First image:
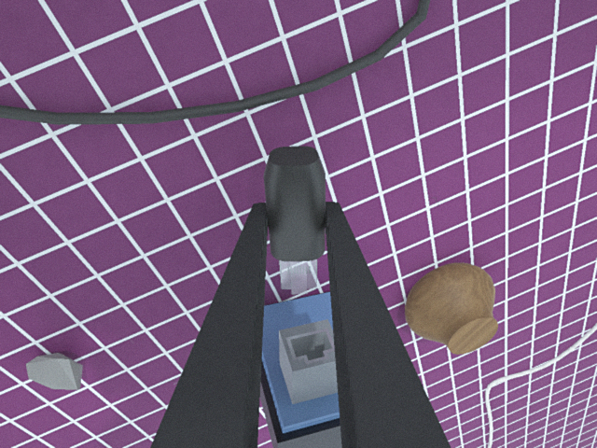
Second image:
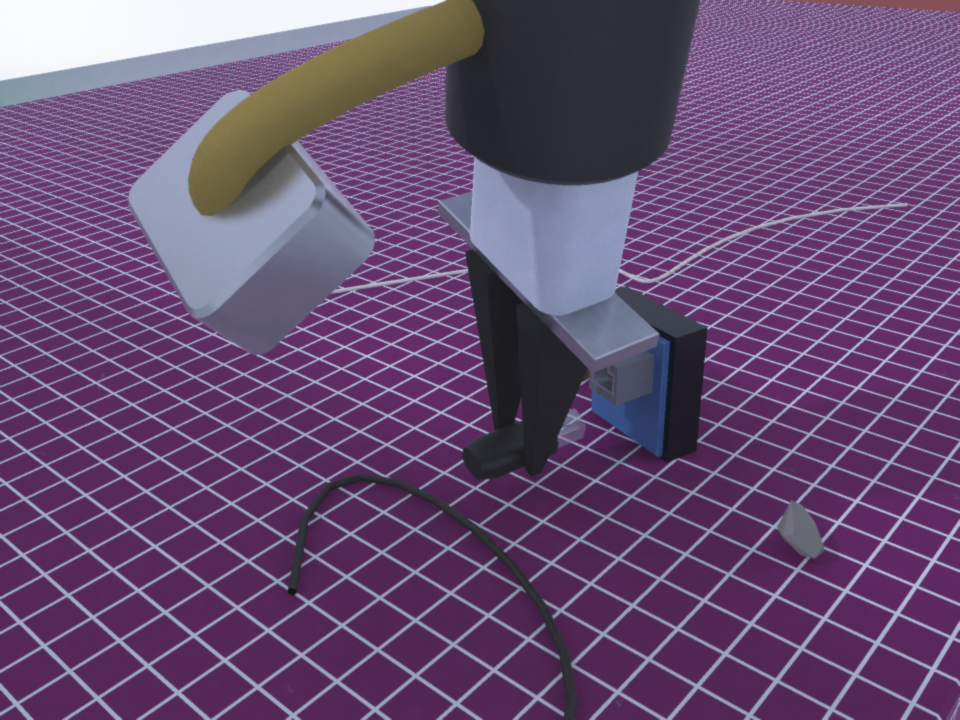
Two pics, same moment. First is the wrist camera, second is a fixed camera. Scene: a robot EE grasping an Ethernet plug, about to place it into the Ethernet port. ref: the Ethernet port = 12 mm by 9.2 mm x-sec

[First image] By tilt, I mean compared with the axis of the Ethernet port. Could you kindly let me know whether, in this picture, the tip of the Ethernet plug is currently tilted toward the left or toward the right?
The tip is tilted toward the right.
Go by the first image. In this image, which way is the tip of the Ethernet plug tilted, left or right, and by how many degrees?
Right, 2.4 degrees
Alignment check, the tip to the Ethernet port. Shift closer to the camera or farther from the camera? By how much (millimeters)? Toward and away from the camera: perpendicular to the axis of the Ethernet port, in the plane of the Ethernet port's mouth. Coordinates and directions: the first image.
15.7 mm closer
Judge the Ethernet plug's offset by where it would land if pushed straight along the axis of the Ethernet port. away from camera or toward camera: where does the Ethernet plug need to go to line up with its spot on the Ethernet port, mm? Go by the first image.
toward camera, 15.7 mm
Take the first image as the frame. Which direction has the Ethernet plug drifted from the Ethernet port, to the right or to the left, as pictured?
It has drifted to the left.
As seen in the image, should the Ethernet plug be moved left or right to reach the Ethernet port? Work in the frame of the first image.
Right
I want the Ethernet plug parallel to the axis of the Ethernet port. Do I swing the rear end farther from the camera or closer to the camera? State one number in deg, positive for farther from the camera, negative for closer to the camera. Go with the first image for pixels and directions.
0.8
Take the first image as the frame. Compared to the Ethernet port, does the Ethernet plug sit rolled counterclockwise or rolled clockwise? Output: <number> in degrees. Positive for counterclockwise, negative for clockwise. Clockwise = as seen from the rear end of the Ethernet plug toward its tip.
-15.8
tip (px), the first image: (299, 282)
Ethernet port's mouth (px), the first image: (311, 344)
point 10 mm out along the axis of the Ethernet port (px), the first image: (312, 324)
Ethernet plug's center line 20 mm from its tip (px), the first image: (297, 236)
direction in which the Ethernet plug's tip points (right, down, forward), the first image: [0.03, 0.77, 0.64]
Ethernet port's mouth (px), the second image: (602, 378)
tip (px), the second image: (576, 422)
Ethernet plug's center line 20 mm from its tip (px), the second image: (535, 438)
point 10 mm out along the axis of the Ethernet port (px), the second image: (582, 385)
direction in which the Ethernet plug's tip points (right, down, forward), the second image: [0.83, -0.28, 0.48]
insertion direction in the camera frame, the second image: [0.86, -0.26, 0.45]
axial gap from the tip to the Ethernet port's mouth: 12.0 mm
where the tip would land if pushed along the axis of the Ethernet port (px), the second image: (600, 413)
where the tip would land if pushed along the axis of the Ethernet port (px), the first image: (298, 306)
